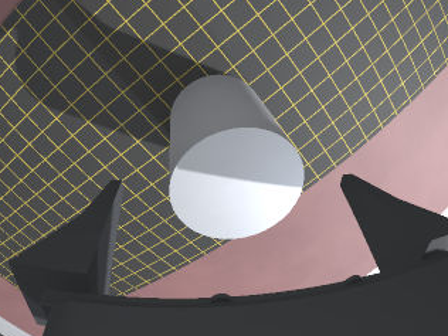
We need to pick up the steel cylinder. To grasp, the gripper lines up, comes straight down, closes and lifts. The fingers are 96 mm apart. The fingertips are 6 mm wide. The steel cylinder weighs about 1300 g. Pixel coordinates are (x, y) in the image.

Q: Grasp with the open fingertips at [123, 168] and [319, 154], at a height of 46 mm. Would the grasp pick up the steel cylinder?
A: Yes.
